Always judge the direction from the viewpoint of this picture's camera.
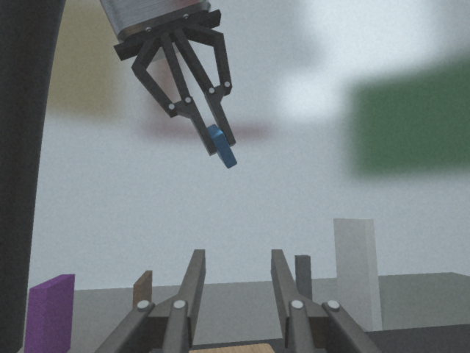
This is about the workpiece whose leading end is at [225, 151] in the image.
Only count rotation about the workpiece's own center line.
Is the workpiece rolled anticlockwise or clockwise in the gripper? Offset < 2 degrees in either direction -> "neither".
anticlockwise
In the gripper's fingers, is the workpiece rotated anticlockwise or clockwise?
anticlockwise
